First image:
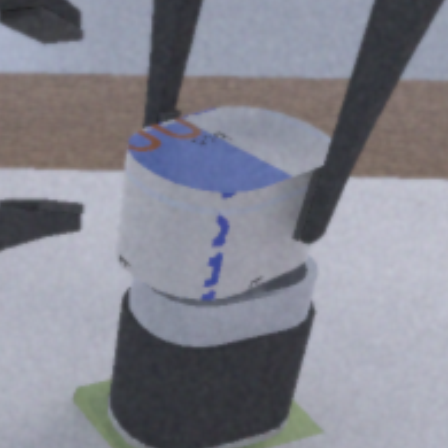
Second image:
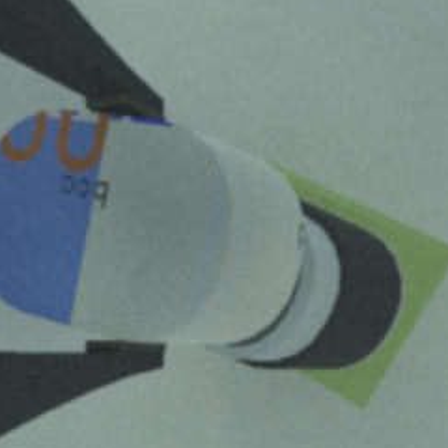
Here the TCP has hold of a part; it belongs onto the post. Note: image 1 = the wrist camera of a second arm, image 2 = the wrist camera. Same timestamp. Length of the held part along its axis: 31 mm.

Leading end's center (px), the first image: [213, 247]
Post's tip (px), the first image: [226, 265]
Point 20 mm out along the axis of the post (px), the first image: [239, 201]
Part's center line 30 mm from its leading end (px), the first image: [233, 148]
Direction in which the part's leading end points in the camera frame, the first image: [-0.07, 0.84, 0.53]
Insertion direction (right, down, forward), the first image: [-0.06, 0.85, 0.52]
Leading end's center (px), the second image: [176, 240]
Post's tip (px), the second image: [203, 258]
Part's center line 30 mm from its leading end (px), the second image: [91, 222]
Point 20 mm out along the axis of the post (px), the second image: [153, 247]
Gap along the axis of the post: 5.9 mm
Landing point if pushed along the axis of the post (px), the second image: [190, 243]
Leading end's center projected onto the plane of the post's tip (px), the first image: [210, 265]

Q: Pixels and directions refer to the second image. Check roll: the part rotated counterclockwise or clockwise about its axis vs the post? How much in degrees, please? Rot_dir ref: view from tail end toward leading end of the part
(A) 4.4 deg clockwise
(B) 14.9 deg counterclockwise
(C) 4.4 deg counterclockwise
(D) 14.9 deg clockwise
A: B

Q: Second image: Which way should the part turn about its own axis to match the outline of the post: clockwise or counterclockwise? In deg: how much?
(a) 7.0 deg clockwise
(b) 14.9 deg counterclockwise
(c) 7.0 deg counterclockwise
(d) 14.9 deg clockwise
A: d

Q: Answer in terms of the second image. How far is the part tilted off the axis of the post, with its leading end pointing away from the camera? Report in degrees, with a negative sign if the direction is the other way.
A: 0.3

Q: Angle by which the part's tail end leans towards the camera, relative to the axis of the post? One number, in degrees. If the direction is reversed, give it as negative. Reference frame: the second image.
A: 0.3

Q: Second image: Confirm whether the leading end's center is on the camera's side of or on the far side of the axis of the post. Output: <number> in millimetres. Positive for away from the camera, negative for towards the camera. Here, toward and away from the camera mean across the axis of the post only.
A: 4.0

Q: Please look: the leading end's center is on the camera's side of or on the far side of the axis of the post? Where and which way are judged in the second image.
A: Far side

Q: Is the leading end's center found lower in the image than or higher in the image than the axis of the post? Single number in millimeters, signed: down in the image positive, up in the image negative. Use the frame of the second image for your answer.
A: -2.5

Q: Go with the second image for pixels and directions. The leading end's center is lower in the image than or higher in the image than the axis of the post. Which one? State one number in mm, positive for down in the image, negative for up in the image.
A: -2.5

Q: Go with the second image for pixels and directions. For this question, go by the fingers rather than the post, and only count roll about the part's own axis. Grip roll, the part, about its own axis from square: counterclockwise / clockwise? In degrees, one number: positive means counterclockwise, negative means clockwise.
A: -13.7

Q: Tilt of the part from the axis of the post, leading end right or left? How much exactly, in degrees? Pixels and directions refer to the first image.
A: Left, 0.8 deg

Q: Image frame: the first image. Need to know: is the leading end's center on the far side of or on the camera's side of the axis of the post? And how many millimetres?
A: Camera's side, 1.6 mm

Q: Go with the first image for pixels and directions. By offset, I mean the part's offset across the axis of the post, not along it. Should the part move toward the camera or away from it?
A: away
